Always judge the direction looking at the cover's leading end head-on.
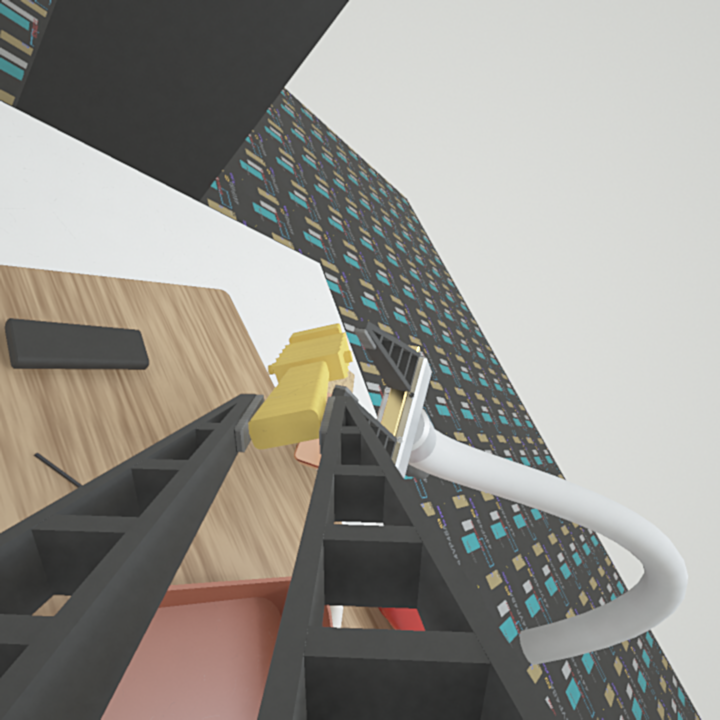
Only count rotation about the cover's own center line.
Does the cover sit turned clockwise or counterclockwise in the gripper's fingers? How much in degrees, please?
Clockwise, 14 degrees
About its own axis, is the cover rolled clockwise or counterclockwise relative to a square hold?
Clockwise
